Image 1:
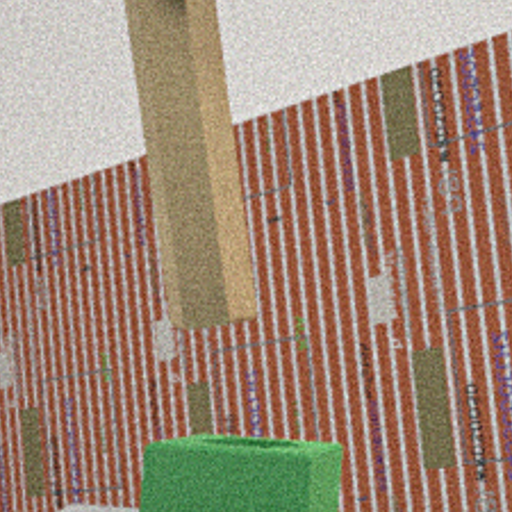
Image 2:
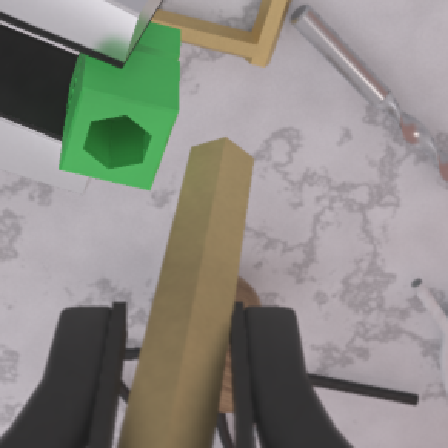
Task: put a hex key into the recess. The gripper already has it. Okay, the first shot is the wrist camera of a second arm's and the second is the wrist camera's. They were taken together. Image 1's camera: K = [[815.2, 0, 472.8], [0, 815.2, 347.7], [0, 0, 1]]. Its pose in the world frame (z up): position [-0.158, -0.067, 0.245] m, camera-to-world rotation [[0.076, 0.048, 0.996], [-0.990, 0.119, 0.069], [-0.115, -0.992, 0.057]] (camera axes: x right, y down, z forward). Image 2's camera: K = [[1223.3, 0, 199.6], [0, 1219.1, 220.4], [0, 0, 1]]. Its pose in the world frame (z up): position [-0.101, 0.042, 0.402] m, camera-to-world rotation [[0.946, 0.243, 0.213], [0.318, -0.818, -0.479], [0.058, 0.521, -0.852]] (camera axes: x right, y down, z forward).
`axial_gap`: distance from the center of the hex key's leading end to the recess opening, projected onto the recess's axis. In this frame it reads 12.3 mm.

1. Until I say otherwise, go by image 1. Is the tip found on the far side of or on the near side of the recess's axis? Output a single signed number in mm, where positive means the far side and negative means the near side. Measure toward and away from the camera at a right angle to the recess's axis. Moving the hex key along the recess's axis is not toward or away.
15.0

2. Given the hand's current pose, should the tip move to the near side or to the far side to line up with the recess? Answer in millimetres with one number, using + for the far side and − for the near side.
-15.0

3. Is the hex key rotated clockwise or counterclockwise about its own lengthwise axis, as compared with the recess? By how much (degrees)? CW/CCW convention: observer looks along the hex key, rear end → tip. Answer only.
Counterclockwise, 8.5°

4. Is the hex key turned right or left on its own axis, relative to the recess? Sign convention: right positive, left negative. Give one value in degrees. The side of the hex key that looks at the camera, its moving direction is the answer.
8.5

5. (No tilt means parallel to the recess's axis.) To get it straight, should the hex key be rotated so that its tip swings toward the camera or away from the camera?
Toward the camera

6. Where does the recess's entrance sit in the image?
[252, 442]

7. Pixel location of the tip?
[215, 325]

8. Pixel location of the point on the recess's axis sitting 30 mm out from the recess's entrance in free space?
[274, 149]

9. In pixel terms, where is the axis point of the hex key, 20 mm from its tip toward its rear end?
[191, 152]

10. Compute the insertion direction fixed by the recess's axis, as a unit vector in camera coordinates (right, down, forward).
[-0.07, 1.00, -0.04]

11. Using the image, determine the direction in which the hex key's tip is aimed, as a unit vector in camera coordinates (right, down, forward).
[0.10, 0.99, 0.11]

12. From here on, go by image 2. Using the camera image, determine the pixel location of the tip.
[220, 166]

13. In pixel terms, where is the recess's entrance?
[117, 142]

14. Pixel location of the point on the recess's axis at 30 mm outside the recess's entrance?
[105, 285]

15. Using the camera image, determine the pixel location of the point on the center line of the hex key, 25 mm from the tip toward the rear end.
[201, 262]

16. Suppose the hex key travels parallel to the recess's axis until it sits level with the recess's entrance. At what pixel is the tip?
[219, 113]

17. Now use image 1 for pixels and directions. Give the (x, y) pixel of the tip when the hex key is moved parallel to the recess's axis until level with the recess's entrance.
[207, 429]

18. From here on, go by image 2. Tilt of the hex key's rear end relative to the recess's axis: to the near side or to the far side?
Near side

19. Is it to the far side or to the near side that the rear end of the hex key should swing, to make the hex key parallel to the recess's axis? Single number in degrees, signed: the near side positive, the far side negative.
-11.4

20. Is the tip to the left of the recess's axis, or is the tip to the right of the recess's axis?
Right
